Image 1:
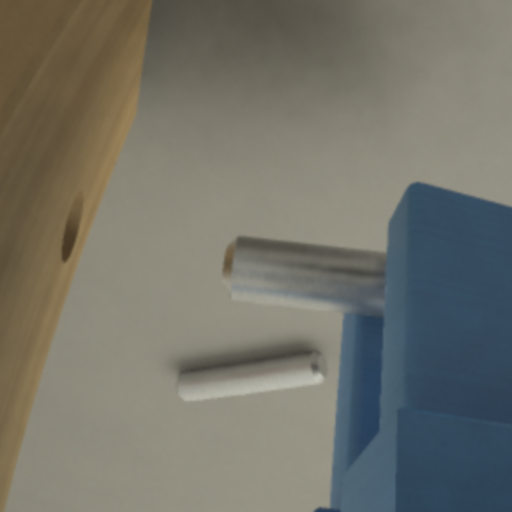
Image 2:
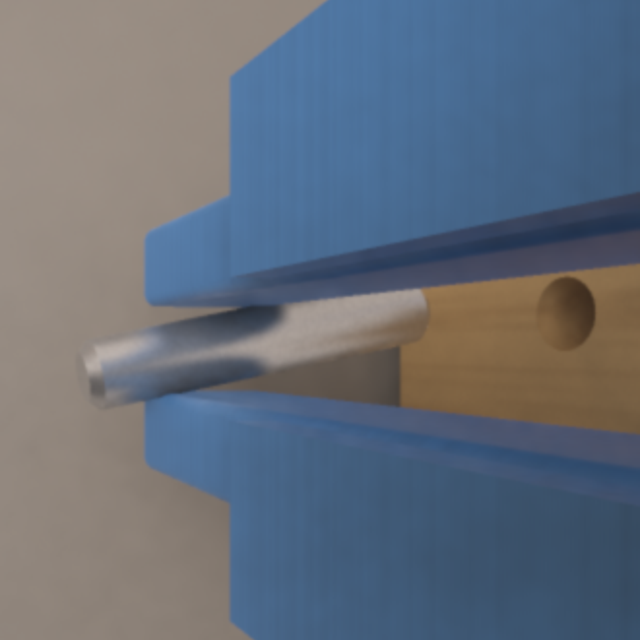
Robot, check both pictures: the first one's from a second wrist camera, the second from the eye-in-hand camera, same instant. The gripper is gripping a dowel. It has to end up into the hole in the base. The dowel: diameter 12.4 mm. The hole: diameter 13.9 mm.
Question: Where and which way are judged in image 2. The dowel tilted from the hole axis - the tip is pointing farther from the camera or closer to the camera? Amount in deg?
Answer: farther, 1°
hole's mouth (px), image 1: (72, 226)
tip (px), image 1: (226, 266)
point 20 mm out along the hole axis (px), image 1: (173, 252)
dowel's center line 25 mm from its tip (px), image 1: (356, 281)
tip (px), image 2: (414, 307)
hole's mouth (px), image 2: (564, 313)
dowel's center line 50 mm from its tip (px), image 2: (155, 362)
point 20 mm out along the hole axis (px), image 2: (468, 313)
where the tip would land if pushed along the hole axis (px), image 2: (562, 308)
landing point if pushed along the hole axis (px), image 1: (73, 228)
